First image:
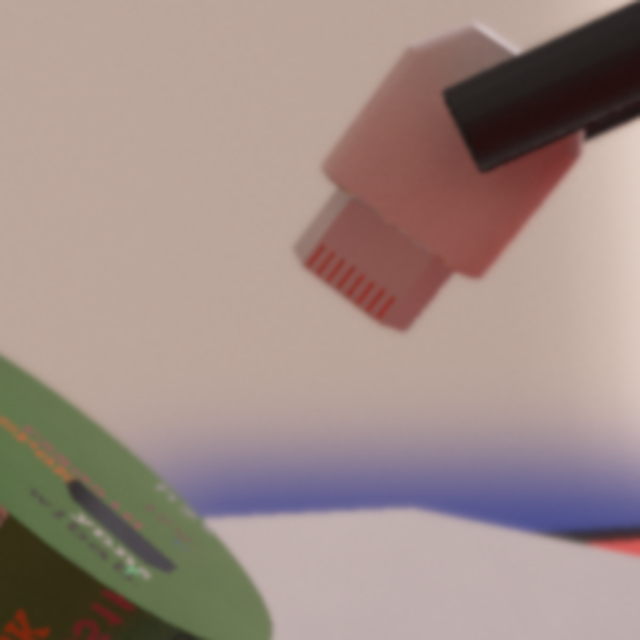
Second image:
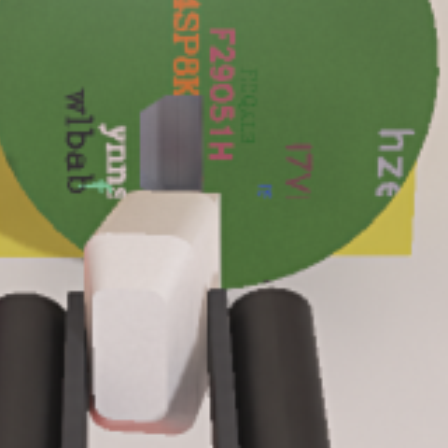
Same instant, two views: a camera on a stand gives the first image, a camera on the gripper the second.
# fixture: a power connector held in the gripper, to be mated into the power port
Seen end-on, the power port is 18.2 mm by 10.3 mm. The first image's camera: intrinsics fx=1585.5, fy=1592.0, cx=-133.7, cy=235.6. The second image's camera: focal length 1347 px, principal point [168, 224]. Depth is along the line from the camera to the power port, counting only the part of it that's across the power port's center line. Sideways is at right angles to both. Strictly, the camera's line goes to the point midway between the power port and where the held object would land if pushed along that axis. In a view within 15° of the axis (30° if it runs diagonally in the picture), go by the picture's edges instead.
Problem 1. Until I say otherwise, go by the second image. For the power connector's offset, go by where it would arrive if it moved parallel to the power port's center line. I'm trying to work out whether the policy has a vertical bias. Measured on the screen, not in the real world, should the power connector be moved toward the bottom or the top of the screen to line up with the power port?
Top
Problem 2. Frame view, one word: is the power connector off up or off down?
down
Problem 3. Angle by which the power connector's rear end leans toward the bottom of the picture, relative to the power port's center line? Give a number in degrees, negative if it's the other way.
-0.3
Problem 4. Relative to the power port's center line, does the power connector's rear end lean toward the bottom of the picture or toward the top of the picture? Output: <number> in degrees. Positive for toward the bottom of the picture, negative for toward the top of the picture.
-0.3
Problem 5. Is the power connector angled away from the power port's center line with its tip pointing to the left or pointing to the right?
Right
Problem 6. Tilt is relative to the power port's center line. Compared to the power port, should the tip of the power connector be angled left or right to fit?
Left.
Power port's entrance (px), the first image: [117, 526]
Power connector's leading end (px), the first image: [348, 290]
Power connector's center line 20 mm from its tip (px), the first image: [444, 165]
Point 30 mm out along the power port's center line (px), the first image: [257, 354]
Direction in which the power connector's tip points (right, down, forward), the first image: [-0.49, 0.79, 0.37]
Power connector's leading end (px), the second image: [184, 255]
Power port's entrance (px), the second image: [171, 150]
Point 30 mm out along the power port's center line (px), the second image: [176, 199]
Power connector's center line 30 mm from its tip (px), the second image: [140, 335]
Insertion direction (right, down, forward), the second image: [-0.02, -0.29, 0.96]
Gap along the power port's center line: 43.8 mm
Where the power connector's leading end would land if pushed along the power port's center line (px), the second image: [175, 172]
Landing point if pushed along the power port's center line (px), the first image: [140, 545]
